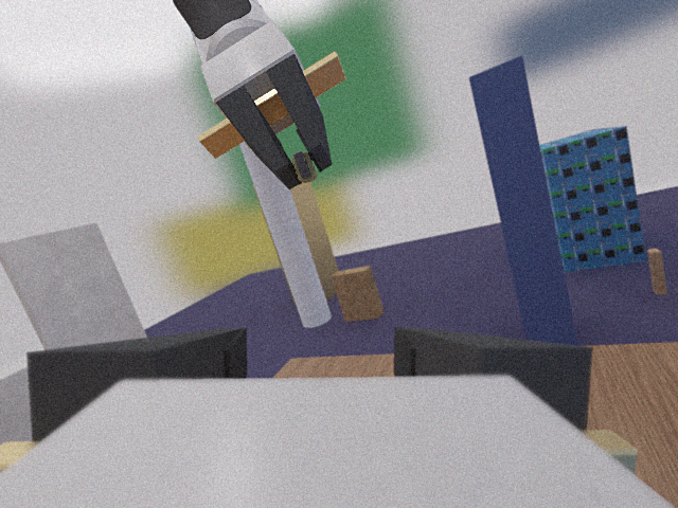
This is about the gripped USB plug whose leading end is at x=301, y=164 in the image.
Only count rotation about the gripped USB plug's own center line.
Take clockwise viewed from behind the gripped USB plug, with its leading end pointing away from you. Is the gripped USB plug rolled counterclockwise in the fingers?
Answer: Yes
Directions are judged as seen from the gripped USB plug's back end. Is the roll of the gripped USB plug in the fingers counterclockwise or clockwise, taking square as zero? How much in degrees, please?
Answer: 11 deg counterclockwise
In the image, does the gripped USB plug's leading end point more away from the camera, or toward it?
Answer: Toward
